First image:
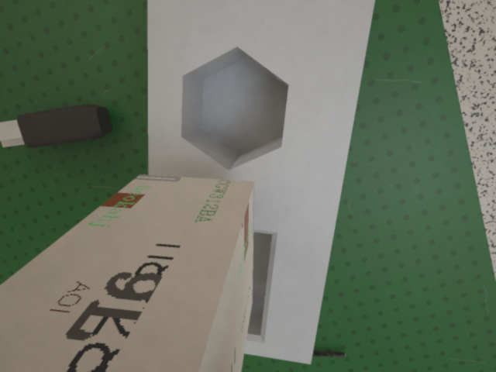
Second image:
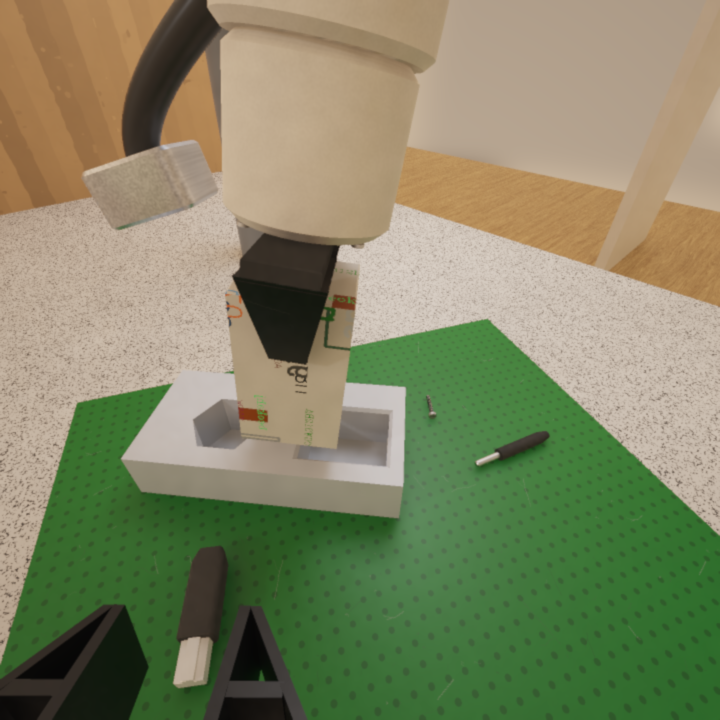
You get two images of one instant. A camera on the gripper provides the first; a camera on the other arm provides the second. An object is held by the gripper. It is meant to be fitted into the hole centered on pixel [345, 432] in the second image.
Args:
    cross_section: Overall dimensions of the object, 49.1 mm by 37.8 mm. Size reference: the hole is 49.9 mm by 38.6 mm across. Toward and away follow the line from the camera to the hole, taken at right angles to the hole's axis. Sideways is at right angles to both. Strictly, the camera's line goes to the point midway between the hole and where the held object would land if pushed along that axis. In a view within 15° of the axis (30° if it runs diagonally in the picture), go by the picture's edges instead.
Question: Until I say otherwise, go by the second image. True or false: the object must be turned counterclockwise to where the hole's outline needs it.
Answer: False
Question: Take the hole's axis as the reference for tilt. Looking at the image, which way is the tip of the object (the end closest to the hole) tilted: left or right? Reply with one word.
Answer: left
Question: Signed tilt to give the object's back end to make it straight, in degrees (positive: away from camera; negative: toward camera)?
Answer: +2°
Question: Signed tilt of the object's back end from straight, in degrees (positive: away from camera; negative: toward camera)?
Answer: -2°
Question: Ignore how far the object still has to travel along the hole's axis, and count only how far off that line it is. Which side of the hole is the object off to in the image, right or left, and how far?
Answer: Left, 27.6 mm
